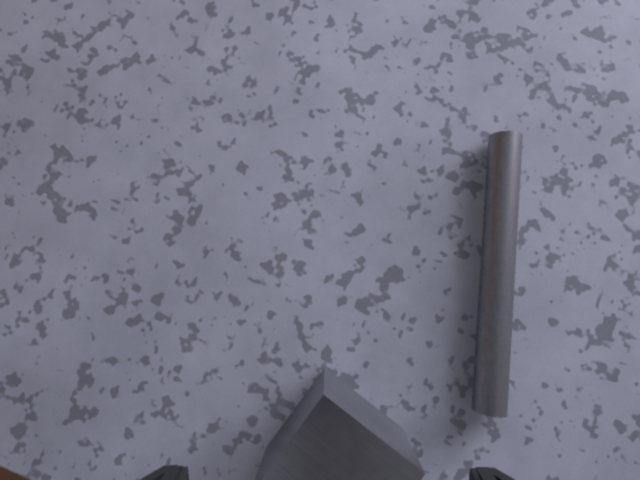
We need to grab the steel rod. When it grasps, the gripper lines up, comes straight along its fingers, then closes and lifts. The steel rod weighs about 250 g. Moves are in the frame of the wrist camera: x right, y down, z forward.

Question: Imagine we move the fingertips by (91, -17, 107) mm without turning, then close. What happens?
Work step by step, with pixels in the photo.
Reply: Open fingertips: (430, 323) and (570, 323)
Their height above the table: 7 mm
Way in: clear.
The fingers overlap it by 11 mm from their tips.
Width at the pads: 16 mm
Once gripped, the pads press on it about 5° from head-on.
Weight: about 250 g
Center of mass: (497, 269)
The pads can hold that.
Answer: It's held firmly, and lifts cleanly.
